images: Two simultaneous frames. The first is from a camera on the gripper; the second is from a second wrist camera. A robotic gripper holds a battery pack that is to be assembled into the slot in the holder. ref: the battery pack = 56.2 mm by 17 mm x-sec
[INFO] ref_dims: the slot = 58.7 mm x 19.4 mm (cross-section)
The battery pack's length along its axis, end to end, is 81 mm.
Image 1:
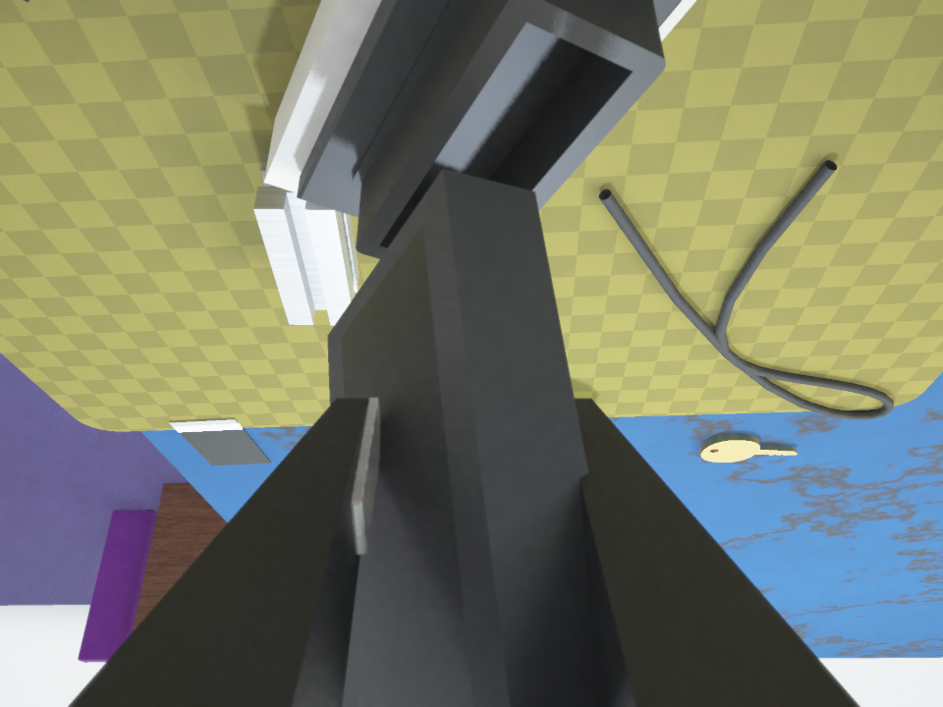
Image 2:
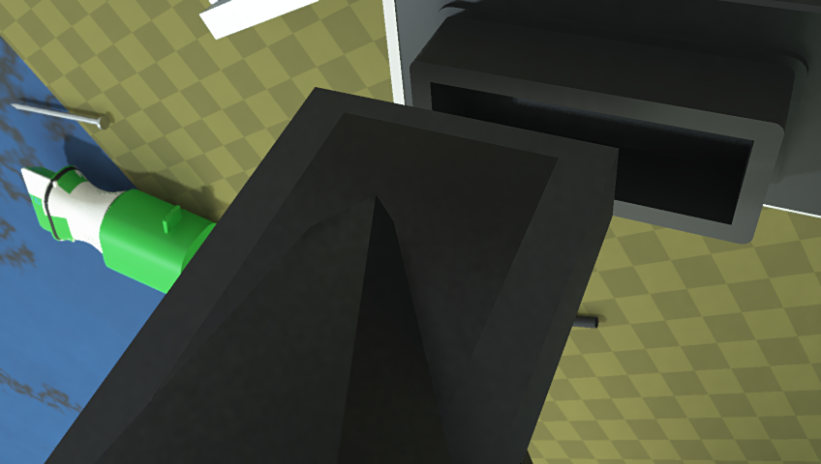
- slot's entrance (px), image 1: (489, 170)
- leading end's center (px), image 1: (418, 271)
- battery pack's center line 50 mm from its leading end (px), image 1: (444, 535)
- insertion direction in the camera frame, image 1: [0.00, -0.86, 0.51]
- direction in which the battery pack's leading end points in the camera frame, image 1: [-0.11, -0.89, 0.45]
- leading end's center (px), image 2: (460, 149)
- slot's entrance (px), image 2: (577, 151)
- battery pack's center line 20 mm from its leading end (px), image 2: (416, 231)
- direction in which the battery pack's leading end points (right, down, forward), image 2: [0.40, -0.74, 0.54]
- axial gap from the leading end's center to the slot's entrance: 12.3 mm
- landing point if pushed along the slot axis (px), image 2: (484, 110)
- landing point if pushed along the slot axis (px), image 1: (420, 220)
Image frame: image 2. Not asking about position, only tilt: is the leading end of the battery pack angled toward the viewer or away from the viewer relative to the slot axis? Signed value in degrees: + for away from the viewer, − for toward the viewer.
-7
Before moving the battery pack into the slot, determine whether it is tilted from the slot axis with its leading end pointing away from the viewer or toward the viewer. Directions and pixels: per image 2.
toward
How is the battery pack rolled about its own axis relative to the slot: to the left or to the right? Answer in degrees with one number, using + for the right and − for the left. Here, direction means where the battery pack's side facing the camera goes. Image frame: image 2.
0
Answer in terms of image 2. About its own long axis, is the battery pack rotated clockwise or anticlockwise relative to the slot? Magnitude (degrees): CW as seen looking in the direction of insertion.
0 deg
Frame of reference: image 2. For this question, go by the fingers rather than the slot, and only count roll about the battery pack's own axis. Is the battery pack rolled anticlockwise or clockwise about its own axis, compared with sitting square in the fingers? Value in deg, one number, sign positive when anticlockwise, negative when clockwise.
-27
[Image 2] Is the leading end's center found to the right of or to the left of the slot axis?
left
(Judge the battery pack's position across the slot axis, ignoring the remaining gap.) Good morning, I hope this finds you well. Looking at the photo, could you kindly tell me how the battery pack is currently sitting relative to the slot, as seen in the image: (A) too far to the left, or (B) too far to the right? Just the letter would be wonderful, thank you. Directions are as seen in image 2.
A
